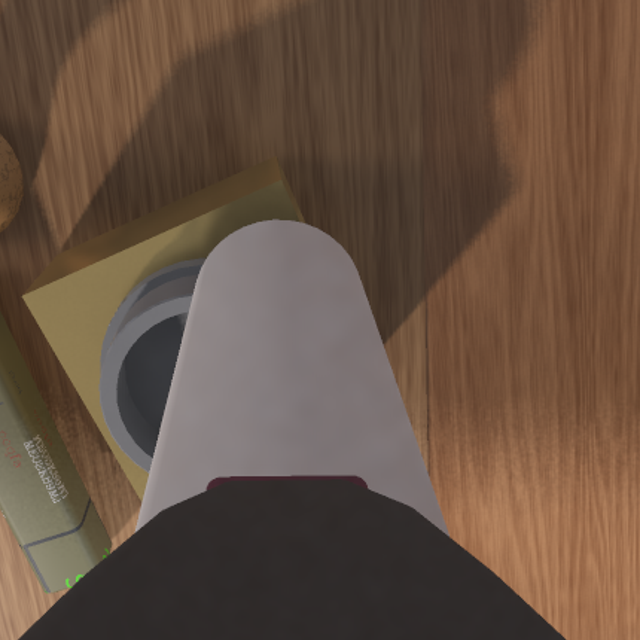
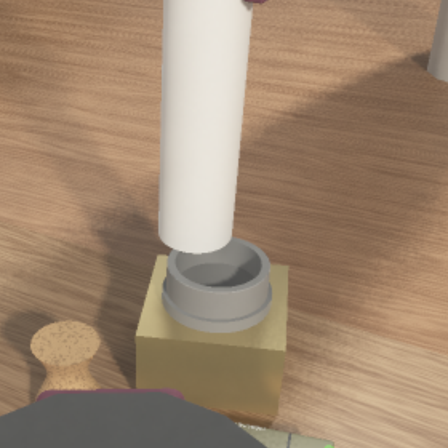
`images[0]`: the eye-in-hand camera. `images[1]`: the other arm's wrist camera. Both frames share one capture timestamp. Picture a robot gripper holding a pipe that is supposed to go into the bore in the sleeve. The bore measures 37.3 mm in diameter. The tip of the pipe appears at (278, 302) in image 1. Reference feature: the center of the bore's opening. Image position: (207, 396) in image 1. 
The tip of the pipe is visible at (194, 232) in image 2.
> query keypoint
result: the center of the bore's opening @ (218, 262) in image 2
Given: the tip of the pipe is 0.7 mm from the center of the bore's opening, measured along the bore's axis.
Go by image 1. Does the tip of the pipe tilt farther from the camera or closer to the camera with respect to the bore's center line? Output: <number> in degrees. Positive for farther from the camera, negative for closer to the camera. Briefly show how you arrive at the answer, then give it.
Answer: Tip at (278, 302)
50 mm back along its center line: (284, 416)
If it were straight, that would be at (290, 407)
The difference has a component of 9.2 px farther from the camera
At about 6.36 px/mm, that's 9.2 / 6.36 = 1.4 mm
Its back end leans asin(1.4 / 50) = 2° that way, so its tip points closer to the camera
Answer: -2
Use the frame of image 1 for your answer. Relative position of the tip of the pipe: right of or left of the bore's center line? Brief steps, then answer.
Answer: Tip at (278, 302), bore at (207, 396)
Gap along the axis ≈ 0.7 mm
Pushed straight in, it lands at (278, 301)
Its miss has a component of 69.0 px right
Scale that way ≈ 4.94 px/mm
Offset = 69.0 / 4.94 = 14.0 mm
Answer: right
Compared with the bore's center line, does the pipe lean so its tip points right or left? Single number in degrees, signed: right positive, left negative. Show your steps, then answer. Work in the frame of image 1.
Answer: Tip at (278, 302)
50 mm back along its center line: (284, 416)
If it were straight, that would be at (290, 407)
The difference has a component of 5.5 px left
At about 6.98 px/mm, that's 5.5 / 6.98 = 0.8 mm
Its back end leans asin(0.8 / 50) = 1° that way, so its tip points right
Answer: 1
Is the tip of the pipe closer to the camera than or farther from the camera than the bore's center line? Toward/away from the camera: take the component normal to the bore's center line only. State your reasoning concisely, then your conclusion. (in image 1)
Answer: Image 1: tip at (278, 302), bore at (207, 396)
Image 2: tip at (194, 232), bore at (218, 262)
Let g be the gap along the axis, d the offset away from image 1's camera, and s the offset to the right in image 1
s ≈ 14.0 mm
In image 1 it looks -19.9 mm out along the axis: 0.41 g + 0.91 d - 0.09 s = -19.9
In image 2 it looks 13.1 mm out along the axis: 0.83 g - 0.27 d + 0.49 s = 13.1
Solving: g = 0.7 mm, d = -20.8 mm
Answer: closer
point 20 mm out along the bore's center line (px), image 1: (202, 440)
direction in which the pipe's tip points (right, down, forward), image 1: [-0.03, -0.39, 0.92]
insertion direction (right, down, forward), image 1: [-0.04, -0.36, 0.93]
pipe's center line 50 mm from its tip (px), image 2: (200, 132)
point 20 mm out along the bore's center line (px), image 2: (220, 222)
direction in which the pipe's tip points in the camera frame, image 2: [0.02, 0.79, 0.61]
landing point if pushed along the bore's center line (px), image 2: (194, 233)
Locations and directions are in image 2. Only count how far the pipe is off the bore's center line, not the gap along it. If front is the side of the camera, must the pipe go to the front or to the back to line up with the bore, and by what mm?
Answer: To the front, 22.6 mm.
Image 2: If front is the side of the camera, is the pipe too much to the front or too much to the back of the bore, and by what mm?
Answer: Too much to the back, 22.6 mm.
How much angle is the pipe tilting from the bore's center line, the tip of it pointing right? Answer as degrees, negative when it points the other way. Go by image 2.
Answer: -1
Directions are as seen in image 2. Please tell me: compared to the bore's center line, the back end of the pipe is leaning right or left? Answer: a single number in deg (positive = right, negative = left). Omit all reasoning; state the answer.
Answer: 1
